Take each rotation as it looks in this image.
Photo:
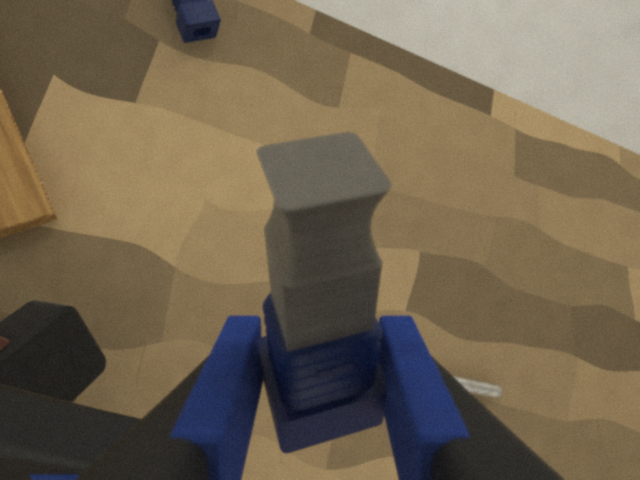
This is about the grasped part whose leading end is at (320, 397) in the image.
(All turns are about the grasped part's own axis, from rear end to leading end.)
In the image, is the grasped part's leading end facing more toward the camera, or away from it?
Away
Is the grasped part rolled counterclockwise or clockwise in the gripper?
Counterclockwise
